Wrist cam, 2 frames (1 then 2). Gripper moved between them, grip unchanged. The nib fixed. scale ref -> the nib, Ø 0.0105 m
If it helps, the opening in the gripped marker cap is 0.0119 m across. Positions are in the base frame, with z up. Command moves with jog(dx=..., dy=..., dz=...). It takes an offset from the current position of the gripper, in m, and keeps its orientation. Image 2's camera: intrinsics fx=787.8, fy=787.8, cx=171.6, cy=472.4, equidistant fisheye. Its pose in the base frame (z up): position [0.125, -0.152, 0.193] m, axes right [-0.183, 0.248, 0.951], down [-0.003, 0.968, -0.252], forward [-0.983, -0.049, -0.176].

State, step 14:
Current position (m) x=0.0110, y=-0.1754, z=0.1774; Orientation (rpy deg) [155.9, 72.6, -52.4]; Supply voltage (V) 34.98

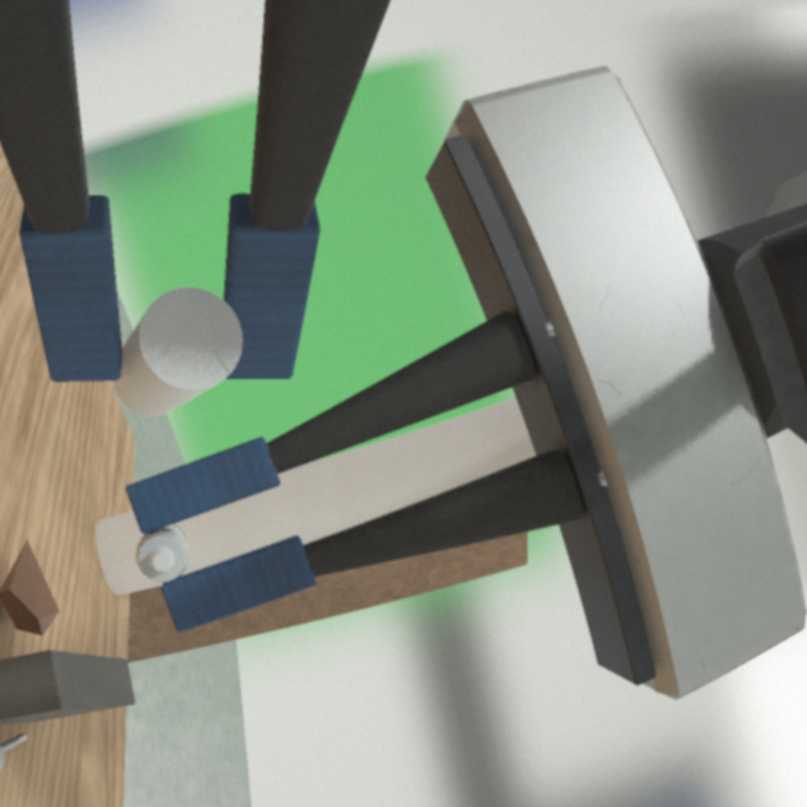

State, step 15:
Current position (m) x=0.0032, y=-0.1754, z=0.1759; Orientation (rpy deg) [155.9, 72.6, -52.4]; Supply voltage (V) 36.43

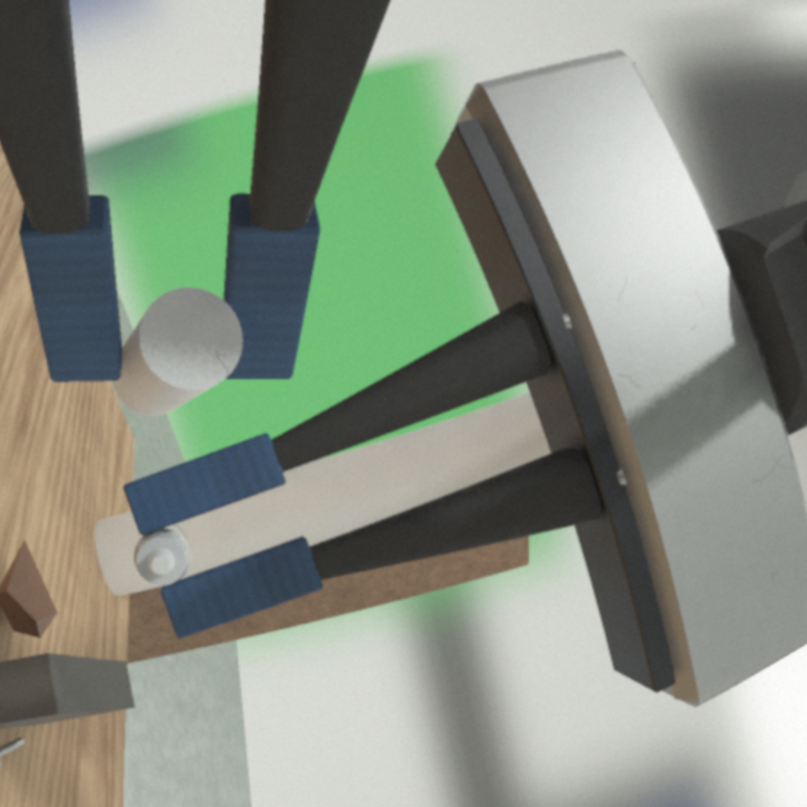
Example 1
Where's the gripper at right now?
x=0.0032, y=-0.1754, z=0.1759
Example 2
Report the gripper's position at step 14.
x=0.0110, y=-0.1754, z=0.1774
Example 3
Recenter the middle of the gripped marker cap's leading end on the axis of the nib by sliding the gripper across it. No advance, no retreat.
jog(dx=0.0013, dy=0.0330, dz=-0.0067)
